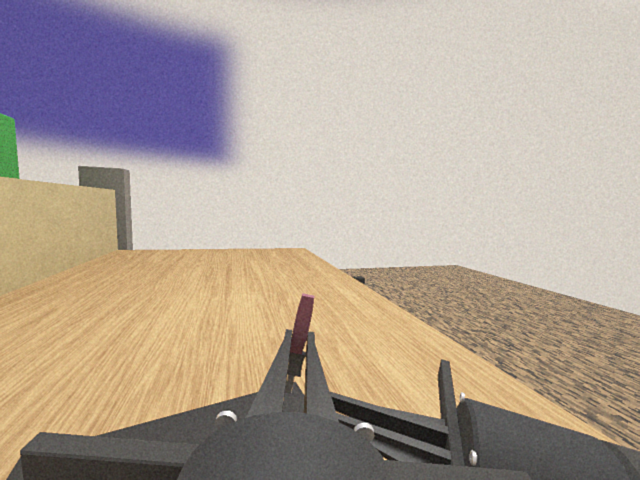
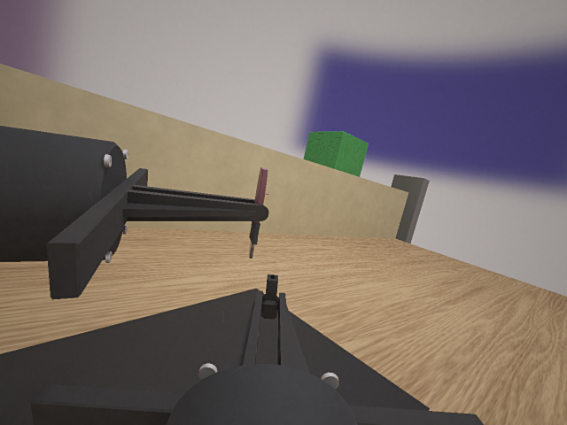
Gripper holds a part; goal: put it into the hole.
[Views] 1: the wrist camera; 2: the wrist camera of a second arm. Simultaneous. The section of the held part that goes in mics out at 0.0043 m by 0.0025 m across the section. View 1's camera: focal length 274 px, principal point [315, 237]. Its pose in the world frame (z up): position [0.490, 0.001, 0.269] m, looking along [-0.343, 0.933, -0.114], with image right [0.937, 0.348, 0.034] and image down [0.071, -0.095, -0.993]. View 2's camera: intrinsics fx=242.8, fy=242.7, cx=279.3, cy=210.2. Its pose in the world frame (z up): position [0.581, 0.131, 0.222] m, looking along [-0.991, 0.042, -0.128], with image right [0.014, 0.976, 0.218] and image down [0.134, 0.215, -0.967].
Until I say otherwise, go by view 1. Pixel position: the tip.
[287, 391]
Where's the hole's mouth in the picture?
[319, 388]
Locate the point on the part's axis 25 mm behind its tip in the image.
[296, 351]
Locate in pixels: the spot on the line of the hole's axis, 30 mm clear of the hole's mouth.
[319, 342]
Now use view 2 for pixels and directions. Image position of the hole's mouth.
[272, 277]
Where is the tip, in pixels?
[250, 256]
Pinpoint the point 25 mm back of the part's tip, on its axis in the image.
[256, 220]
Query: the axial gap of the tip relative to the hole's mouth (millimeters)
7
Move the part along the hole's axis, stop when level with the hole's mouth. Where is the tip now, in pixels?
[249, 266]
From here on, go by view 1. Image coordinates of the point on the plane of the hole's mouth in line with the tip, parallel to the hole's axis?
[287, 402]
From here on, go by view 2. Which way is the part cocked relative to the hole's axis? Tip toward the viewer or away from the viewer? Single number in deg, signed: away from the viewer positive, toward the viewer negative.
11
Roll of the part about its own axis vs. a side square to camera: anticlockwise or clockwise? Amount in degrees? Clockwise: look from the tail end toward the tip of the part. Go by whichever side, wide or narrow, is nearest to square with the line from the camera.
Hard to tell from this view: somewhere between 33° clockwise and 36° anticlockwise. I'd look again from closer, or from another side.
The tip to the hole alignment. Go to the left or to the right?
Right
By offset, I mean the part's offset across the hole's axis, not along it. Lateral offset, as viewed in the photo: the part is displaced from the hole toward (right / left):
Left
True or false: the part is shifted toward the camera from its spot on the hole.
False
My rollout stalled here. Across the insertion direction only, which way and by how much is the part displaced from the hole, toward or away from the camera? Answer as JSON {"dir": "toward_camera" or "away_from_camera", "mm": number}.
{"dir": "away_from_camera", "mm": 13}
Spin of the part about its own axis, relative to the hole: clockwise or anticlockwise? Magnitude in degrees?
Can't tell exactly from this view: probably between 6° clockwise and 26° anticlockwise. I'd look again from closer, or from another side.
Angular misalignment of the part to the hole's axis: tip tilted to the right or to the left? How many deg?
4° left
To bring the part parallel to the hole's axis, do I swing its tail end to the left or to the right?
Left
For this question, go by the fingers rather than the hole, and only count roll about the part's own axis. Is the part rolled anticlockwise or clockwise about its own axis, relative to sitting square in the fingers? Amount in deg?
Can't tell exactly from this view: somewhere between 9° clockwise and 23° anticlockwise. I'd look again from closer, or from another side.
